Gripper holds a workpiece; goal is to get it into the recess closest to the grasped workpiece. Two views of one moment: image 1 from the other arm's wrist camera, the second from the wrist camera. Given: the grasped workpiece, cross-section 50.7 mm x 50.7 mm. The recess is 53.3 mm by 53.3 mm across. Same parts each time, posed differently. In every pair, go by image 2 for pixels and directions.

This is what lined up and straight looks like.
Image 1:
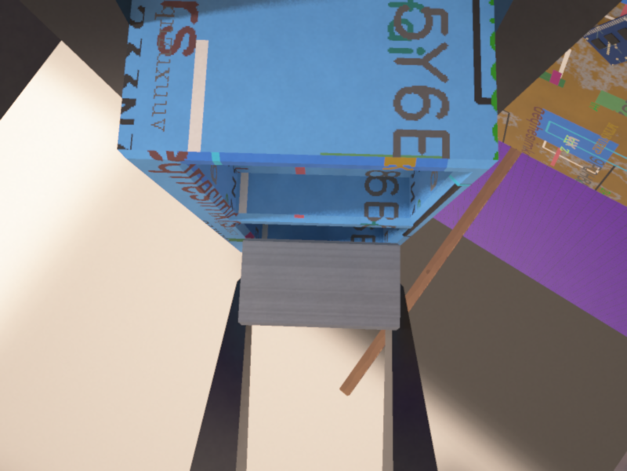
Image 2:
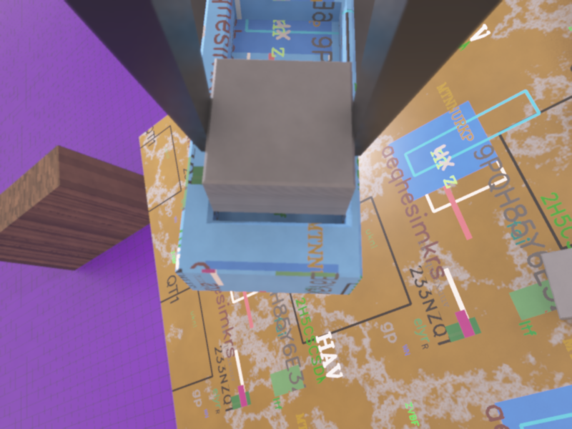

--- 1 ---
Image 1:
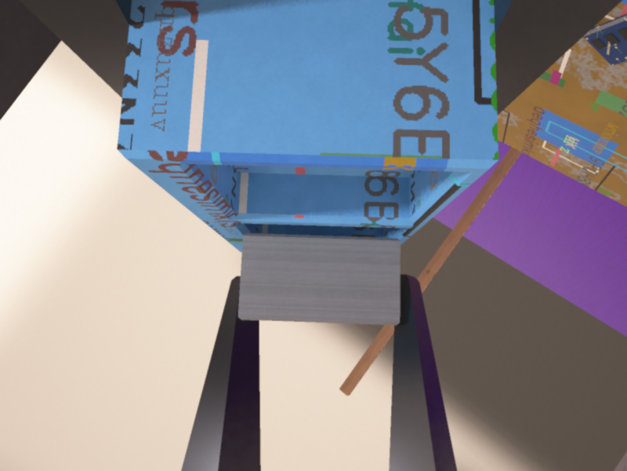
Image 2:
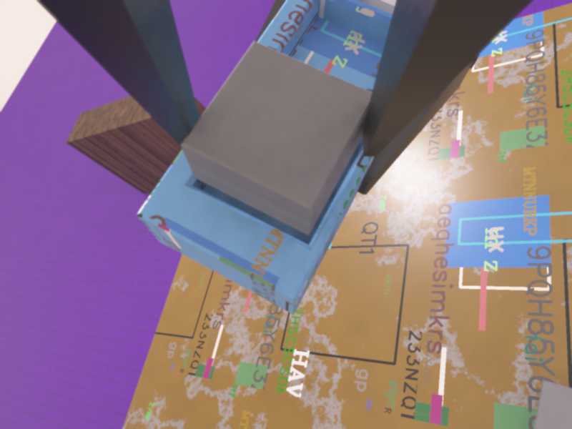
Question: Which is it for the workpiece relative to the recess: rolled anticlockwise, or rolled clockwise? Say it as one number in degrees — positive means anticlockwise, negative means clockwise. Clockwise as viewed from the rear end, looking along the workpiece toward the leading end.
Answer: 0

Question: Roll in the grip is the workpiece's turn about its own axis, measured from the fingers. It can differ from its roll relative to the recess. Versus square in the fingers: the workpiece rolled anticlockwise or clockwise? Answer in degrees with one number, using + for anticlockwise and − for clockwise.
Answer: -27

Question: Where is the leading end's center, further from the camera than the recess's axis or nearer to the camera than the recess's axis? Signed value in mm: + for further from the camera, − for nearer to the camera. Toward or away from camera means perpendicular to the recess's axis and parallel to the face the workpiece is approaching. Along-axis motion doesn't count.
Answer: +0.3

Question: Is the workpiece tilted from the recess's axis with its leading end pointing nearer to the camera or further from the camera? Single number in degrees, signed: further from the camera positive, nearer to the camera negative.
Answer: 0
